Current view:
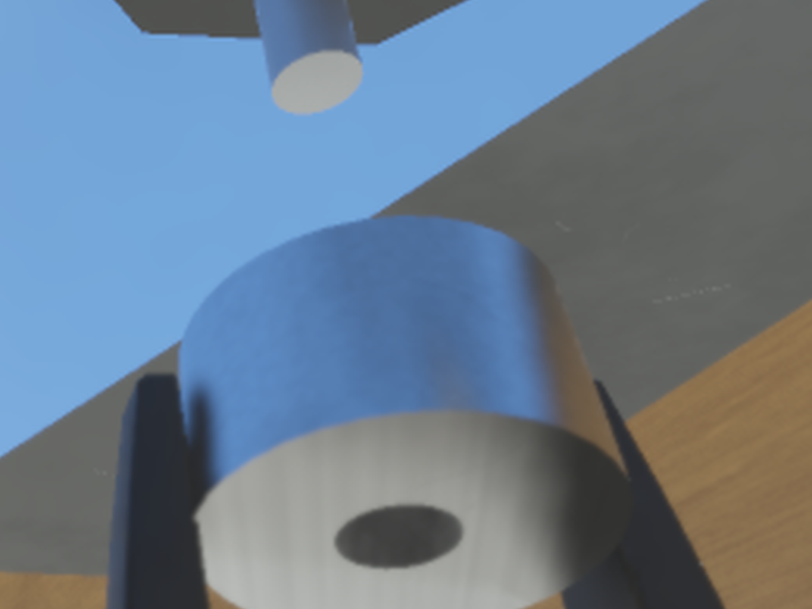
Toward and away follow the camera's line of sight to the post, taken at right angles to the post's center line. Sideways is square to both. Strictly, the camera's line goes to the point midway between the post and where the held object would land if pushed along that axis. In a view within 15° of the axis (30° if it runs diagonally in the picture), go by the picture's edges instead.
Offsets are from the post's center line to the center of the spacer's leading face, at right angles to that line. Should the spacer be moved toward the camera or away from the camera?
away from the camera
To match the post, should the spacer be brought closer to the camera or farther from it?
Farther
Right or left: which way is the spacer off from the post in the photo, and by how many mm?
Left, 1.0 mm
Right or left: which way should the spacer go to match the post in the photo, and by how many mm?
Right, 1.0 mm
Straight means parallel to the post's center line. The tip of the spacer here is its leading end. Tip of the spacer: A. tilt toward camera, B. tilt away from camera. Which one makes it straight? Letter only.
A
